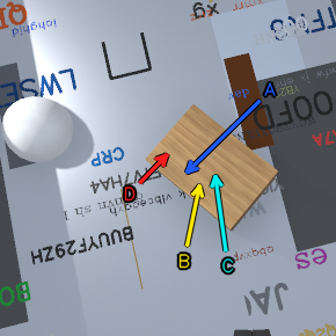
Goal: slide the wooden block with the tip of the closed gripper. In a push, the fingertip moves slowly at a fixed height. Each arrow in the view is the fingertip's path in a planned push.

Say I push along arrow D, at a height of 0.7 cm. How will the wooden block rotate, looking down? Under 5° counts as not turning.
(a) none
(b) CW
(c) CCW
b
